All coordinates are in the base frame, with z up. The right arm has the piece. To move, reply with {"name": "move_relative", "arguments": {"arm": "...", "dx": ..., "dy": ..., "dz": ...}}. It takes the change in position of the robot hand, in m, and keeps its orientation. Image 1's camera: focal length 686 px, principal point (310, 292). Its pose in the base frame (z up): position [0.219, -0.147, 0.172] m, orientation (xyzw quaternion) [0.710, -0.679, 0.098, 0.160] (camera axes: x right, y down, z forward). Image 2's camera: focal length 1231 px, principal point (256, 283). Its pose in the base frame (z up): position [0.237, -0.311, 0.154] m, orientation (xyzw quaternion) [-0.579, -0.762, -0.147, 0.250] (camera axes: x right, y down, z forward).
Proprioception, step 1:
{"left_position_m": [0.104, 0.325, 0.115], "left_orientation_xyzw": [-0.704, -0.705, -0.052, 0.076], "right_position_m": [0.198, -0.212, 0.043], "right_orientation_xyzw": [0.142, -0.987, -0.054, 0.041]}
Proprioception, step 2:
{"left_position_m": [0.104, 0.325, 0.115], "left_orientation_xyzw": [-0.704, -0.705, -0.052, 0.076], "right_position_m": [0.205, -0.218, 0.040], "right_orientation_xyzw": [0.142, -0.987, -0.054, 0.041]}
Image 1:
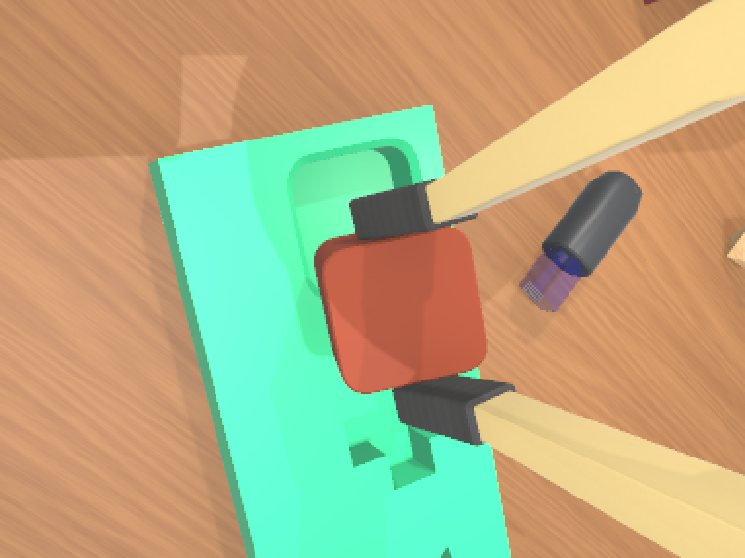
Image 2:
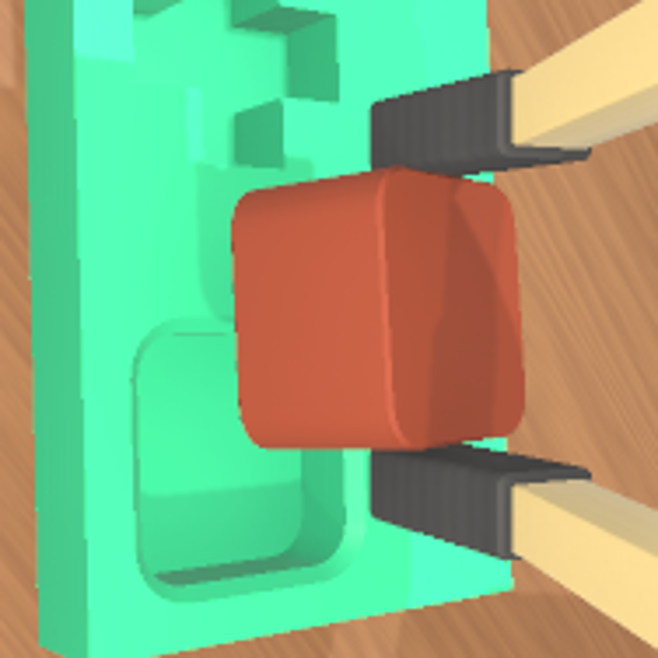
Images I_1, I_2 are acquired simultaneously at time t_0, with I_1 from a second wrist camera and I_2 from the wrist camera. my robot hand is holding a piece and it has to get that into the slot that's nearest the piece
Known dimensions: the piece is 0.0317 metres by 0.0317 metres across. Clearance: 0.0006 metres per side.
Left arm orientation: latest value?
[-0.704, -0.705, -0.052, 0.076]
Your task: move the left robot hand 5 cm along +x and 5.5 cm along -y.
{"name": "move_relative", "arguments": {"arm": "left", "dx": 0.050, "dy": -0.055, "dz": 0.000}}
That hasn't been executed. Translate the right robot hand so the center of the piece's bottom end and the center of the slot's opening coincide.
{"name": "move_relative", "arguments": {"arm": "right", "dx": 0.018, "dy": 0.002, "dz": -0.010}}
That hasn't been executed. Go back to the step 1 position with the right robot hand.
{"name": "move_relative", "arguments": {"arm": "right", "dx": -0.007, "dy": 0.006, "dz": 0.003}}
